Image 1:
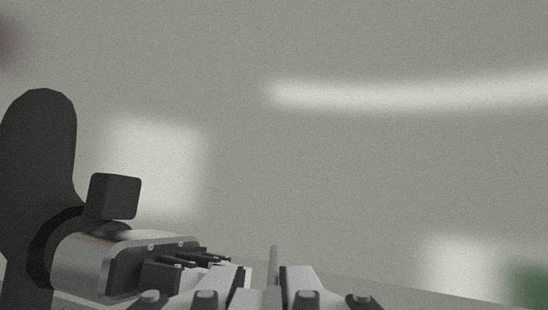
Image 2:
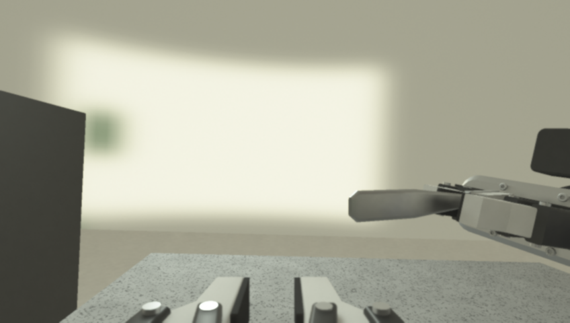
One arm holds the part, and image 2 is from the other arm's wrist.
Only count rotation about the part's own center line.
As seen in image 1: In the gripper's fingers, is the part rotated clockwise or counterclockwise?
clockwise

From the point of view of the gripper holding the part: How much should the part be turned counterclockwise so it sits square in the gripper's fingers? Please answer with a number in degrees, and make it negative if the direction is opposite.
5
